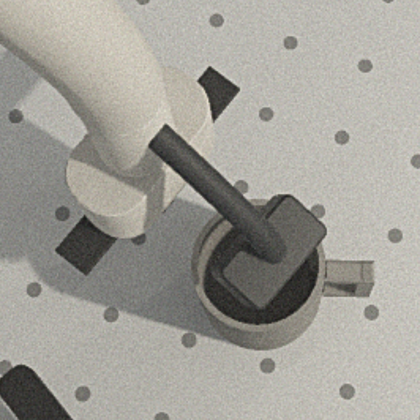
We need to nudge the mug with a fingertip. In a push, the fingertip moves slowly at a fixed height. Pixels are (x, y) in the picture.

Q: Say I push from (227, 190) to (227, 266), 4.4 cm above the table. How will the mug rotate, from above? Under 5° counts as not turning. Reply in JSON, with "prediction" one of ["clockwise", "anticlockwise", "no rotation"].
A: {"prediction": "anticlockwise"}
